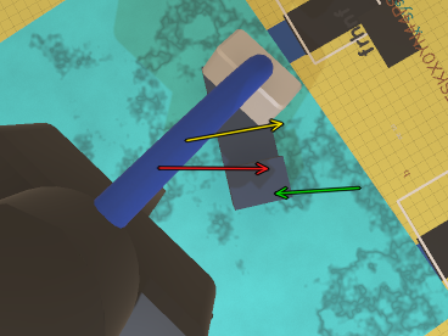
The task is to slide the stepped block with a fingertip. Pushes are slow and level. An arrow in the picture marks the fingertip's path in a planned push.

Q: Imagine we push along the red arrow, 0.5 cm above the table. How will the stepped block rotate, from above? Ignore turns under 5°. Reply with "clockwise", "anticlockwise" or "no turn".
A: anticlockwise
